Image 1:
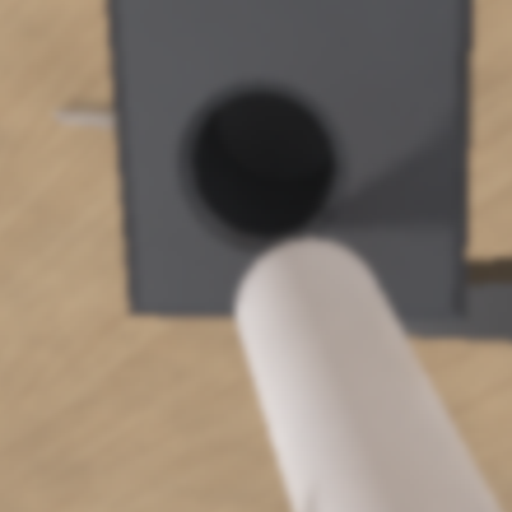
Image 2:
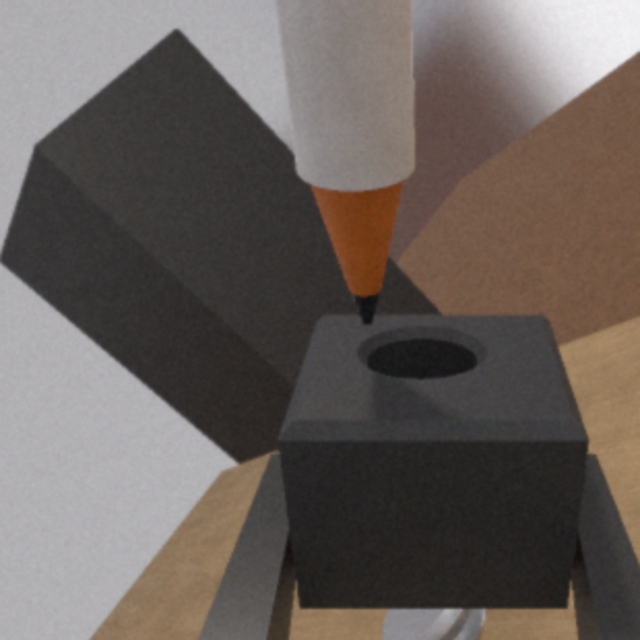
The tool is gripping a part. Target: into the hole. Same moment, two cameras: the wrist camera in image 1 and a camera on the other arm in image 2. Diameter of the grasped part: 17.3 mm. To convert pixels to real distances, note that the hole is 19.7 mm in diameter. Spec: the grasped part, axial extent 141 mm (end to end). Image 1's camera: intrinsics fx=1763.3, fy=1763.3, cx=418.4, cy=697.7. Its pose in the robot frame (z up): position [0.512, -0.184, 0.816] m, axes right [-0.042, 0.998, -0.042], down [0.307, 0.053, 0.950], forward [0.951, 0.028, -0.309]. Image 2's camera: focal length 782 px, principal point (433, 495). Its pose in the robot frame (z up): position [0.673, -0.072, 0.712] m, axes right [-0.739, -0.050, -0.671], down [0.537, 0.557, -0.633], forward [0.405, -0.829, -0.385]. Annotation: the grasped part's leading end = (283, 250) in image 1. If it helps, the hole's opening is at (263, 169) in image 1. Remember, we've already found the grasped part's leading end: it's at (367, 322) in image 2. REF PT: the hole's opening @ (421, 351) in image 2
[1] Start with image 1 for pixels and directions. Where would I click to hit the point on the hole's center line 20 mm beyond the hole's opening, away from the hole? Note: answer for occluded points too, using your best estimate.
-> (250, 207)
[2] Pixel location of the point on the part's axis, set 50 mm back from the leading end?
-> (336, 377)
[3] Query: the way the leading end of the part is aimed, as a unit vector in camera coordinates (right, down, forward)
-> [-0.18, -0.49, 0.85]
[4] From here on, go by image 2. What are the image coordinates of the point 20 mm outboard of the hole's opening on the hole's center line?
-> (420, 237)
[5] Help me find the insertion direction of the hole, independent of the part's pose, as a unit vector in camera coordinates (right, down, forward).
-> [0.00, 0.83, 0.56]
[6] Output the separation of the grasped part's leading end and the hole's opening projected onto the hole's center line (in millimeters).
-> 6.5 mm
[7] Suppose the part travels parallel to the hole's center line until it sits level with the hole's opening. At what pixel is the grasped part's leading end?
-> (369, 357)
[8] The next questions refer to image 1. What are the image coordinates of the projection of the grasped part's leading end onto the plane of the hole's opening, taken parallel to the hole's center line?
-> (287, 237)
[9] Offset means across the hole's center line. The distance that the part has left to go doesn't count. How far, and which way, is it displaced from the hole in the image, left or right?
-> 2.9 mm right
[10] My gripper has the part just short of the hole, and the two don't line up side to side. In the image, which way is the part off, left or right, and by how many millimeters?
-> Right, 2.9 mm
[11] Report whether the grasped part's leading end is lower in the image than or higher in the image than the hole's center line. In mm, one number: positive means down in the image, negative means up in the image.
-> 9.2
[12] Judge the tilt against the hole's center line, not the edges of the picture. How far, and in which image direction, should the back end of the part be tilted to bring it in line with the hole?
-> 10.6° to the left
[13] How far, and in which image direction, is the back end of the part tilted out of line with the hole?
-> 10.6° to the right
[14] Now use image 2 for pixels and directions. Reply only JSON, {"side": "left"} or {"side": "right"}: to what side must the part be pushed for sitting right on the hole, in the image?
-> {"side": "right"}
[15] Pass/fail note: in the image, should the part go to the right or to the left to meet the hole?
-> To the right
